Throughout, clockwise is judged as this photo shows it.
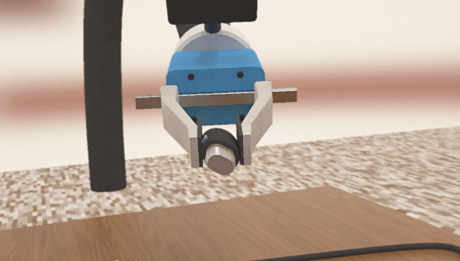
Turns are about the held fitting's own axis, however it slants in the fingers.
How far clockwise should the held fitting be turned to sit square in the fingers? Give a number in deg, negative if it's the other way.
-31
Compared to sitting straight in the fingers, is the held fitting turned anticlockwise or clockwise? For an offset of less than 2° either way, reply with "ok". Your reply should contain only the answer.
clockwise
